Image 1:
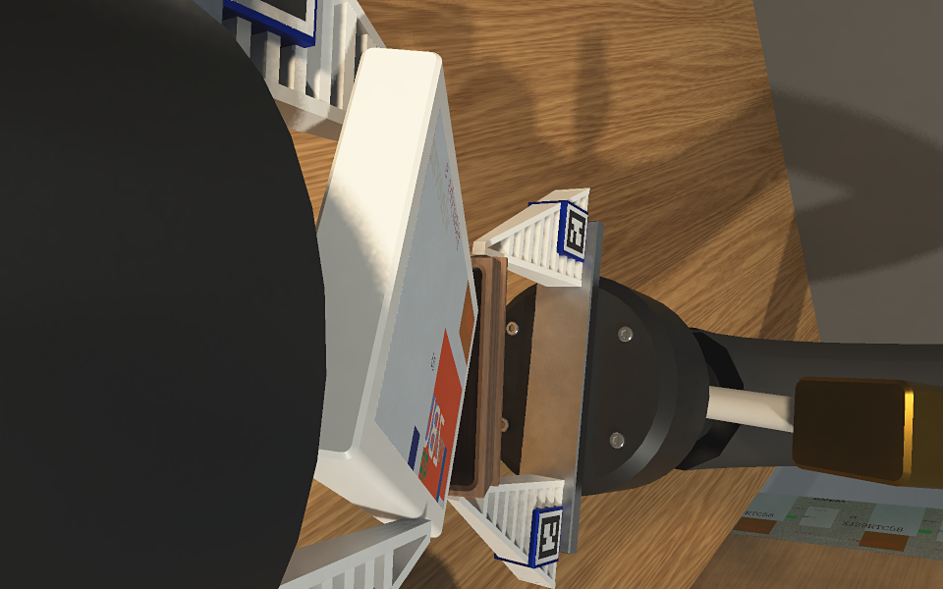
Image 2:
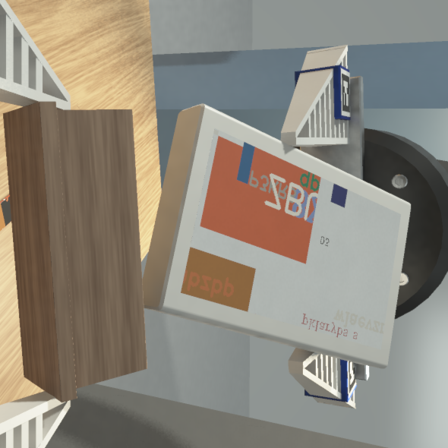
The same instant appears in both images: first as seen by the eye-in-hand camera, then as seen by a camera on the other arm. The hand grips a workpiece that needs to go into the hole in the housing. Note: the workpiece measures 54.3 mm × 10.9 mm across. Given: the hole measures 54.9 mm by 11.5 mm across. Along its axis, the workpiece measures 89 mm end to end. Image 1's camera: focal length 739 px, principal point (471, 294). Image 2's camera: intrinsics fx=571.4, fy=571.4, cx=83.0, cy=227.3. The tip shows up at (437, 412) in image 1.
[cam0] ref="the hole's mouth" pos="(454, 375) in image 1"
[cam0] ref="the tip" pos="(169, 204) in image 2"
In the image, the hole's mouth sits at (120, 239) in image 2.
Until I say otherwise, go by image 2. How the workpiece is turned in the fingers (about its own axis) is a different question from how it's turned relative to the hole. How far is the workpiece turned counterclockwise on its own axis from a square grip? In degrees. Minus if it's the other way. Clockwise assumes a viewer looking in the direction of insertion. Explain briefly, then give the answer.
Across its tip, its midline runs from (147, 305) to (189, 108)
Square in the fingers, that would run from (142, 304) to (195, 106)
So it's rolled about 5° clockwise
Answer: -5

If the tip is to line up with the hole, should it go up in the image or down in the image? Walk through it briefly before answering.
Tip at (169, 204), hole at (120, 239)
Gap along the axis ≈ 16.1 mm
Pushed straight in, it lands at (116, 209)
Its miss has a component of 29.6 px up in the image
Scale that way ≈ 4.12 px/mm
Offset = 29.6 / 4.12 = 7.2 mm
Answer: down

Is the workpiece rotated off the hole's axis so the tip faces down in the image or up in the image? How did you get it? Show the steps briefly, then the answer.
Tip at (169, 204)
50 mm back along its center line: (302, 253)
If it were straight, that would be at (301, 189)
The difference has a component of 62.9 px down in the image
At about 3.36 px/mm, that's 62.9 / 3.36 = 18.7 mm
Its rear end leans asin(18.7 / 50) = 22° that way, so its tip points up in the image
Answer: up

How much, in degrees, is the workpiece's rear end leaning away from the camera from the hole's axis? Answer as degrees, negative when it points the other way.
-1

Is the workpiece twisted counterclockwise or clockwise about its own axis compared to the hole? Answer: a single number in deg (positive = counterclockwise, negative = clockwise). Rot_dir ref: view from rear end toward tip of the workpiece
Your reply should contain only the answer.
-4

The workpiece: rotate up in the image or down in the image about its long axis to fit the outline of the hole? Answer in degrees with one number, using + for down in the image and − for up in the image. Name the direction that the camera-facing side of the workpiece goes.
4
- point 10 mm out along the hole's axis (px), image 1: (447, 378)
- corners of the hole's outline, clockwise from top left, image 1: (436, 265), (481, 266), (473, 487), (427, 484)
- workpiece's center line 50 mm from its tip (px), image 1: (406, 337)
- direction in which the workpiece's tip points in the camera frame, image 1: [0.06, 0.39, 0.92]
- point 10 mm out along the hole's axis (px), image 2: (154, 234)
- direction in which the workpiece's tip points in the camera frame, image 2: [-0.86, -0.27, -0.44]
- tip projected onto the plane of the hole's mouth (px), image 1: (449, 403)

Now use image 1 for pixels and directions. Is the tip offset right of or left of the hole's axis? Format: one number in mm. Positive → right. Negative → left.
-1.2

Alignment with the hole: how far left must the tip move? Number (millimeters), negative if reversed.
-1.2

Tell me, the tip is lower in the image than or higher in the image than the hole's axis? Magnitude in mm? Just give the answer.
lower, 7.1 mm

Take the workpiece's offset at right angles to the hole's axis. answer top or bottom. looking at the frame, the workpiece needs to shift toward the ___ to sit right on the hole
top
